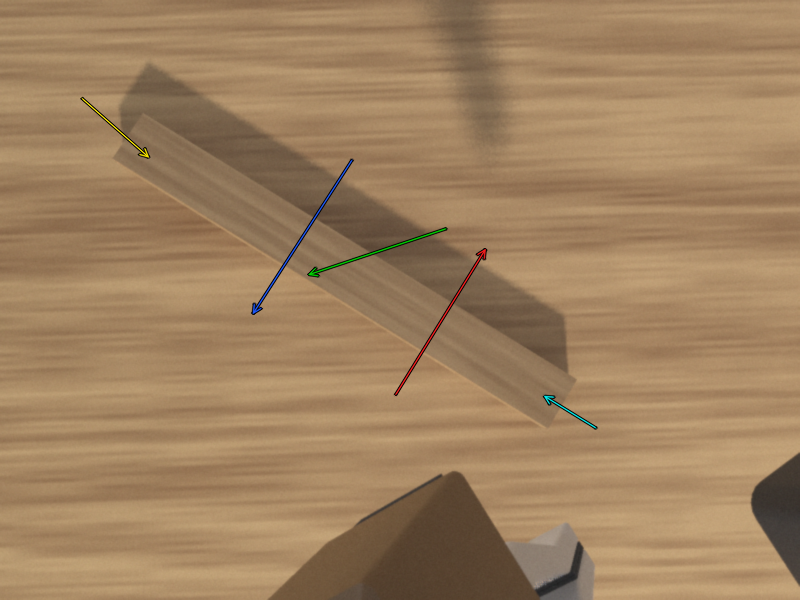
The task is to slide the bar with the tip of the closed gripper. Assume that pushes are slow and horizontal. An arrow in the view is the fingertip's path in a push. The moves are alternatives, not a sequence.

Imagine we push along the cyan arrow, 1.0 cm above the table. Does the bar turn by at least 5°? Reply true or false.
false

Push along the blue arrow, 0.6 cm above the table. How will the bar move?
It slides, and turns counterclockwise by about 30° (seen from above).

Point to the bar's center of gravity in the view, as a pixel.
(342, 270)

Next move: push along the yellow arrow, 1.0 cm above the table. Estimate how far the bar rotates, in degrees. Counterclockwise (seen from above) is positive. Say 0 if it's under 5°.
0
